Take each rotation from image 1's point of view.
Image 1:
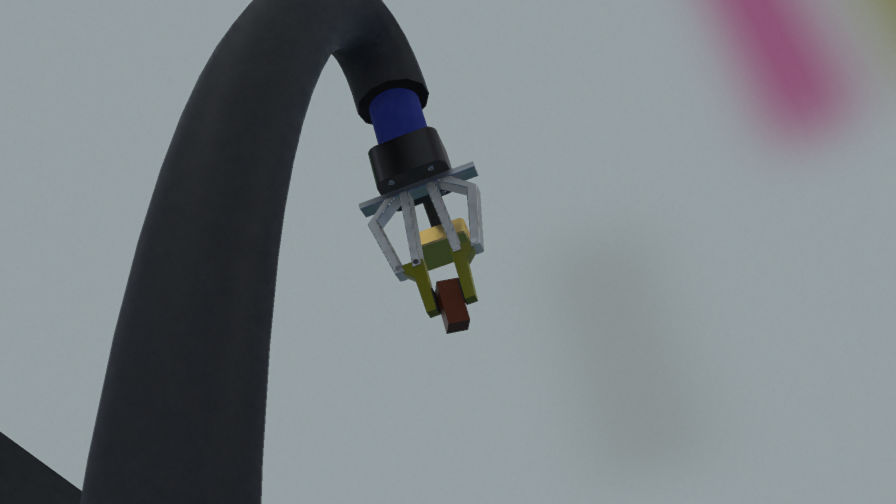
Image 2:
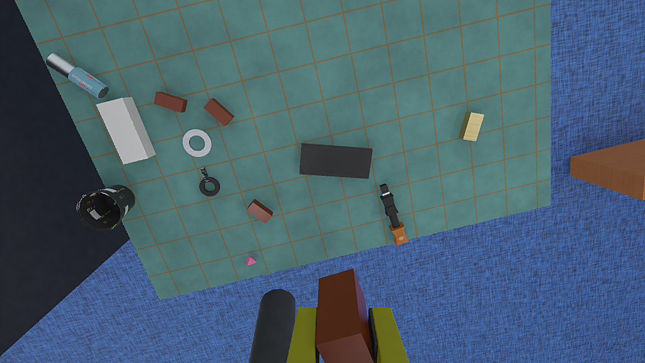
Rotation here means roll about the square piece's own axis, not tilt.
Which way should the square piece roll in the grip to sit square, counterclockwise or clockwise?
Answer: Counterclockwise
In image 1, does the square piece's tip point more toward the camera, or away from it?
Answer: Toward
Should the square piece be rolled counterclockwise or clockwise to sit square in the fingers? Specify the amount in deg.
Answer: 20 degrees counterclockwise
